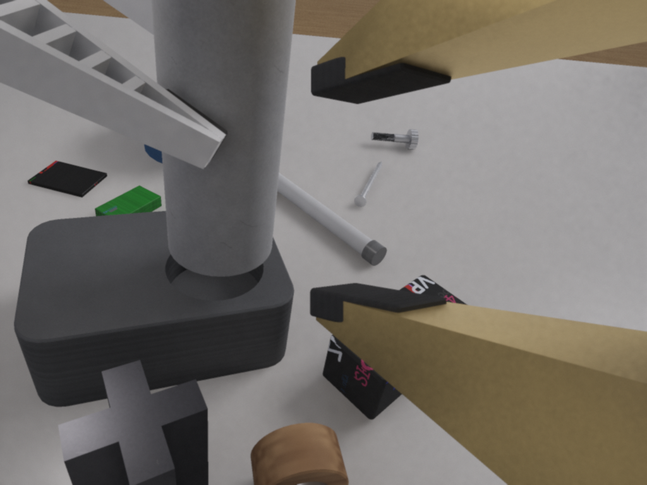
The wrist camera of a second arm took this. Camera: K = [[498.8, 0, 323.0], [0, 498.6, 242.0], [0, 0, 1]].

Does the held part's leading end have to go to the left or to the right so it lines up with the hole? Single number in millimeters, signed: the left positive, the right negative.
2
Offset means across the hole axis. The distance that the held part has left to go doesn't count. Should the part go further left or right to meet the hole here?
left
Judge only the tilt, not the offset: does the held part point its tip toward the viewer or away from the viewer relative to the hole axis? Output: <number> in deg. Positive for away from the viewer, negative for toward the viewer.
0
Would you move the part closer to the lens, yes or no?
No
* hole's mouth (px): [215, 266]
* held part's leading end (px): [221, 242]
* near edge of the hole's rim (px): [214, 300]
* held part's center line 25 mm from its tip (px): [222, 182]
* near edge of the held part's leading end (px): [221, 276]
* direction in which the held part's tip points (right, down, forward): [-0.14, 0.78, 0.61]
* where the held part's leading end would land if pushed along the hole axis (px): [220, 272]
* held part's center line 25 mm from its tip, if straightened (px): [222, 182]
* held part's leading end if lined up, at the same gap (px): [215, 236]
